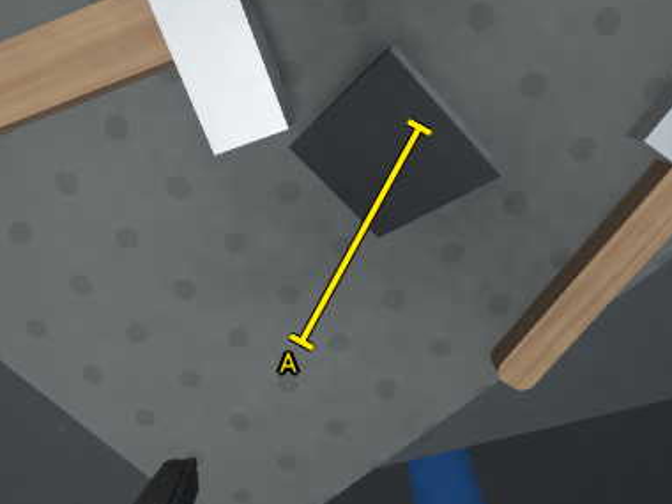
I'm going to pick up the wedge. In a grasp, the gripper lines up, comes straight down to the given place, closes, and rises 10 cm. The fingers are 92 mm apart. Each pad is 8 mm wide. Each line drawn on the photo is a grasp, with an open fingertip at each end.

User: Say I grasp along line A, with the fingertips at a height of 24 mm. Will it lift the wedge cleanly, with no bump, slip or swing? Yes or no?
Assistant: No
